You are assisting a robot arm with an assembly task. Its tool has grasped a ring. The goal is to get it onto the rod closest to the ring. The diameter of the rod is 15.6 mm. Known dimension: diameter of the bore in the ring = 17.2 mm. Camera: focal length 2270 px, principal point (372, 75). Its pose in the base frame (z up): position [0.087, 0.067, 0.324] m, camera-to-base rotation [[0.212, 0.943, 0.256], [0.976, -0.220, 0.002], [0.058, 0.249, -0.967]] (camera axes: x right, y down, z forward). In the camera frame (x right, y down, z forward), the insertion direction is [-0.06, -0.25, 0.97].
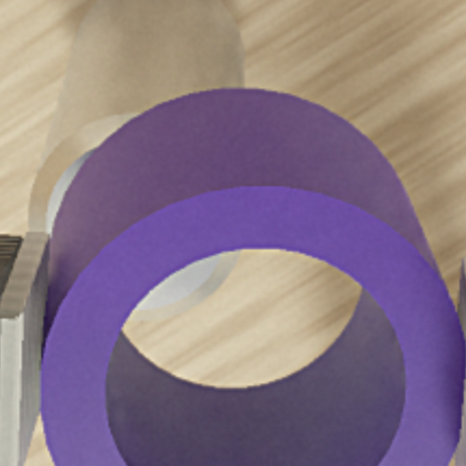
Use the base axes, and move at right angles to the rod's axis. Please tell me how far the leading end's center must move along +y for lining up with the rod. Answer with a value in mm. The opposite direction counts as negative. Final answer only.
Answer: -7

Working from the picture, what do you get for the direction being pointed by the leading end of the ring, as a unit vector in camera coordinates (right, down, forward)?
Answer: [-0.12, -0.26, 0.96]

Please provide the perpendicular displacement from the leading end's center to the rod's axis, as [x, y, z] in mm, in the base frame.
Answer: [-0.8, -6.9, 0.0]

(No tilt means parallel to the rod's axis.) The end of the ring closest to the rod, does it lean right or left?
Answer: It leans left.

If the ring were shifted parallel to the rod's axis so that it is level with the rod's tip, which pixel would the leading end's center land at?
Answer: (235, 214)

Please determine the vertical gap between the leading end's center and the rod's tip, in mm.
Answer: 11 mm

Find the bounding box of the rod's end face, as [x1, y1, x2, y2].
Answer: [46, 138, 227, 309]

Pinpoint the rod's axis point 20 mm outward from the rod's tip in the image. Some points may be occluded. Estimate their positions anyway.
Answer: (123, 325)

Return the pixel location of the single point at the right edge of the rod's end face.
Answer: (227, 230)

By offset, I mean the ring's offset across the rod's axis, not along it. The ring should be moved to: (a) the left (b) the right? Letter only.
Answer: a

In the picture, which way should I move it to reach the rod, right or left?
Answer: left

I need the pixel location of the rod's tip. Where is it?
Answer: (137, 224)

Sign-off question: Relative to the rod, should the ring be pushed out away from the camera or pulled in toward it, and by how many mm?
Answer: Out away from the camera, 1 mm

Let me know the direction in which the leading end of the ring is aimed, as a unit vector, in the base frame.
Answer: [-0.03, -0.05, -1.00]

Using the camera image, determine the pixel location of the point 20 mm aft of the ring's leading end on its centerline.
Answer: (255, 384)

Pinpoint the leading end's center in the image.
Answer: (235, 265)

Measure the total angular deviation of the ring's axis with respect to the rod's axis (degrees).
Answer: 3 deg
